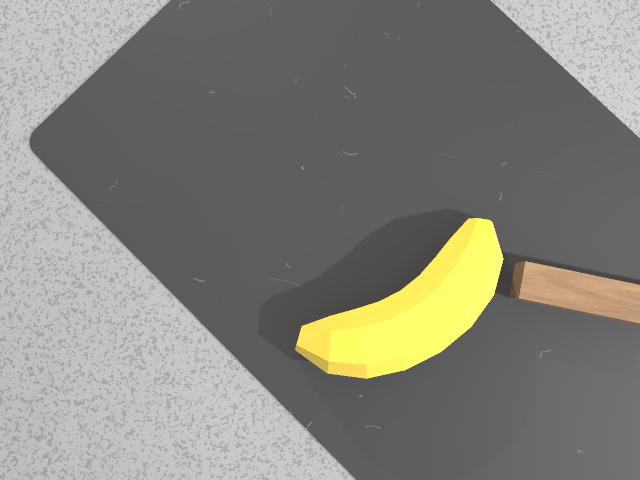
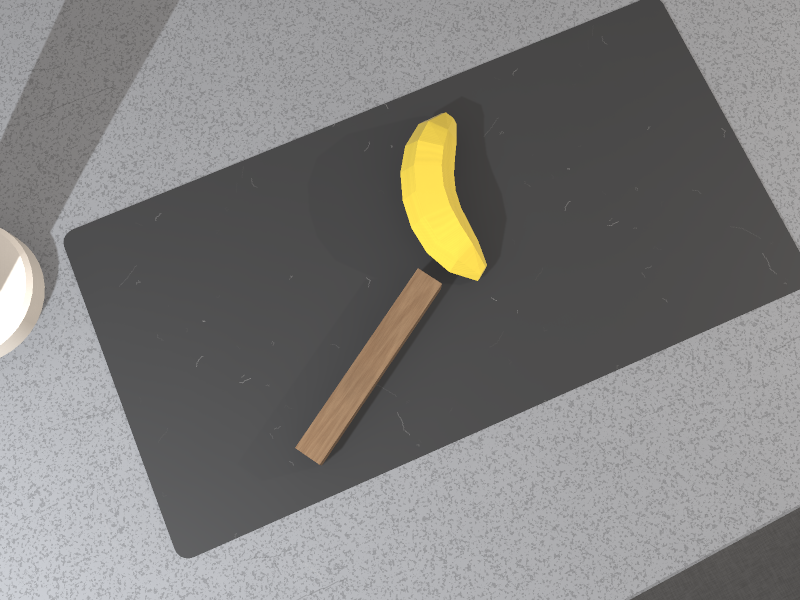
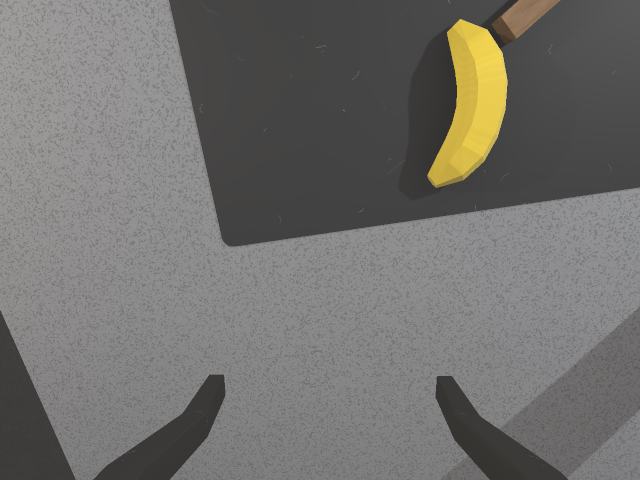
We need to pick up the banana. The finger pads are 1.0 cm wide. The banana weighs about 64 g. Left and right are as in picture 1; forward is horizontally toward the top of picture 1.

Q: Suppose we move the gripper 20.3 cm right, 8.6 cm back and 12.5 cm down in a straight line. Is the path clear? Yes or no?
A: Yes
